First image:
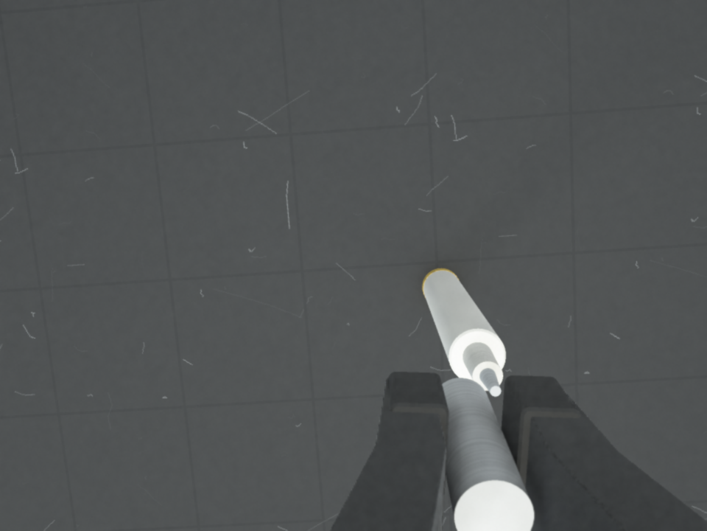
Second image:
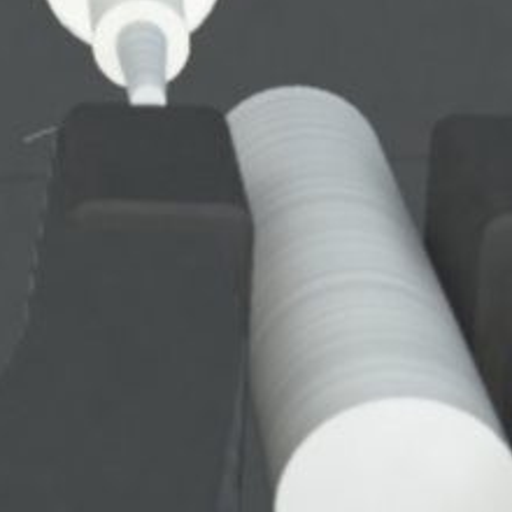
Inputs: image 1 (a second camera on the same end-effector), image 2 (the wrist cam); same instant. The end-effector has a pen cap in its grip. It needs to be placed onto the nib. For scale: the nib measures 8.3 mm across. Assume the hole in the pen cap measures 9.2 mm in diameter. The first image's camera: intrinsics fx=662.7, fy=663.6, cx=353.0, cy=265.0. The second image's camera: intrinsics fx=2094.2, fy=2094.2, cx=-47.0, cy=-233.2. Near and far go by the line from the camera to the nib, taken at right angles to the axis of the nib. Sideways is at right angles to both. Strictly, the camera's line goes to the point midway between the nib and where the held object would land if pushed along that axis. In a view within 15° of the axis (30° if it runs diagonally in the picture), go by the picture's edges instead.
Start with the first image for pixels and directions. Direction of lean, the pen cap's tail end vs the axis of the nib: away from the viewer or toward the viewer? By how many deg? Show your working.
Leading end at x=460, y=403
30 mm back along its center line: x=481, y=473
If it were straight, that would be at x=482, y=466
The difference has a component of 7.0 px away from the viewer
At about 5.47 px/mm, that's 7.0 / 5.47 = 1.3 mm
Its tail end leans asin(1.3 / 30) = 2° that way, so its leading end points toward the viewer
=> away, 2 degrees
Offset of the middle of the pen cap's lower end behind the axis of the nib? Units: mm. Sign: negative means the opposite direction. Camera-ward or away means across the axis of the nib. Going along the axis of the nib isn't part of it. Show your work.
The first image: leading end at x=460, y=403, nib at x=495, y=391
The second image: leading end at x=292, y=169, nib at x=148, y=101
Let g be the gap along the axis, d the offset away from the first image's camera, and s the offset to the right in the first image
s ≈ -8.3 mm
In the first image it looks -0.9 mm out along the axis: 0.37 g + 0.93 d + 0.07 s = -0.9
In the second image it looks 5.7 mm out along the axis: 0.4 g - 0.88 d + 0.26 s = 5.7
Solving: g = 10.1 mm, d = -4.4 mm
=> -4.4
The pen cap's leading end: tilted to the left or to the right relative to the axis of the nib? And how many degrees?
right, 1 degree
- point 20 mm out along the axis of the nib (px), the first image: x=513, y=425
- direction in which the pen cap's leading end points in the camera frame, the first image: [0.04, -0.20, 0.98]
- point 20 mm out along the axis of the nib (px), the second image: x=164, y=227
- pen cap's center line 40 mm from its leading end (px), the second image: x=390, y=481
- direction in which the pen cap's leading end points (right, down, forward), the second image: [0.04, -0.20, 0.98]
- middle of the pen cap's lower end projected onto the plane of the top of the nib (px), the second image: x=277, y=110
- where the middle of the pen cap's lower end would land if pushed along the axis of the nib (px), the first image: x=454, y=388
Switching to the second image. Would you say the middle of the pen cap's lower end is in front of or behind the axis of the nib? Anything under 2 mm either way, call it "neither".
behind
